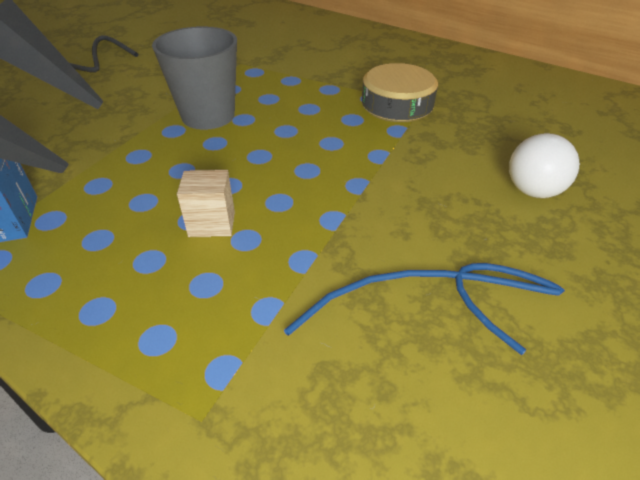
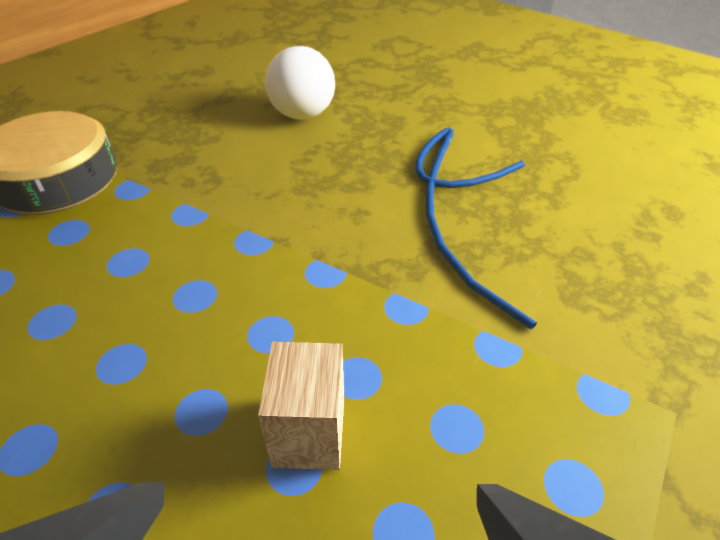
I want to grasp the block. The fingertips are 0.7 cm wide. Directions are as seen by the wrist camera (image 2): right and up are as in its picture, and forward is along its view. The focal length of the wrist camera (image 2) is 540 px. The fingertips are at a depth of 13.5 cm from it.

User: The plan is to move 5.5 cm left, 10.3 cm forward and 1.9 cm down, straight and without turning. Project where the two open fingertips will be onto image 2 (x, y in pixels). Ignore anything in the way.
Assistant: [124, 439] and [301, 440]

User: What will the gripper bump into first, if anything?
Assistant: The block

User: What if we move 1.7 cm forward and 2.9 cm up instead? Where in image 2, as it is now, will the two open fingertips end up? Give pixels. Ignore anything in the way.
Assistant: [186, 363] and [463, 364]

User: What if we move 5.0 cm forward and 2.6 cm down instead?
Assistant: [216, 509] and [445, 510]

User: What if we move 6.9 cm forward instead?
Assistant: [230, 417] and [437, 419]

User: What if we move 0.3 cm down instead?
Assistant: [164, 506] and [476, 508]
